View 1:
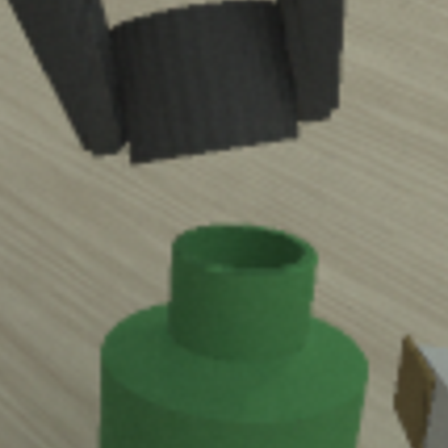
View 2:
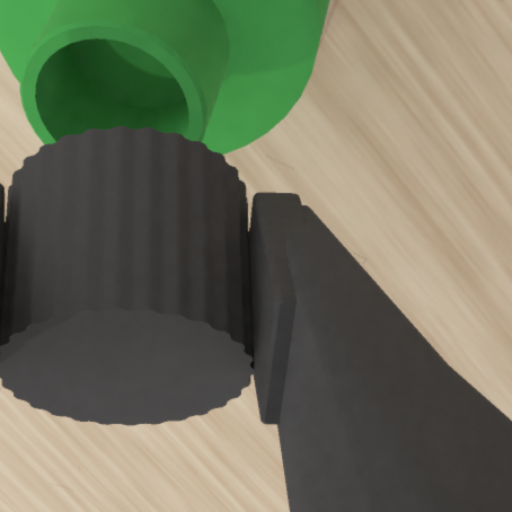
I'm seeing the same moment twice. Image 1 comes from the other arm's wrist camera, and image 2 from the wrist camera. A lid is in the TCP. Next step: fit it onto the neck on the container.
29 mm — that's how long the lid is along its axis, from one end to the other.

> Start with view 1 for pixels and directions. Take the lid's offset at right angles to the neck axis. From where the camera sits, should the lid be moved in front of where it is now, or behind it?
in front

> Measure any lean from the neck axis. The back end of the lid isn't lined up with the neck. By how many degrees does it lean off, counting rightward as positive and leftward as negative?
-14°

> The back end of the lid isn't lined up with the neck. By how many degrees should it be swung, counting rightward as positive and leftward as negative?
+14°

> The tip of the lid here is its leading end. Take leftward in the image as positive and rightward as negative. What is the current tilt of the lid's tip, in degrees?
-14°

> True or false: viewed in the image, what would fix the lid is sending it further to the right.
True

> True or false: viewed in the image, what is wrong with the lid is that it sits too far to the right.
False

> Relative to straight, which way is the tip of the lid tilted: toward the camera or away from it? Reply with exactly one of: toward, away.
toward

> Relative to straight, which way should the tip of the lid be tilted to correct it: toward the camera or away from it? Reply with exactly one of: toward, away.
away

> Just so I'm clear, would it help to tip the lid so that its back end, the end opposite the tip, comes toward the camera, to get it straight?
Yes
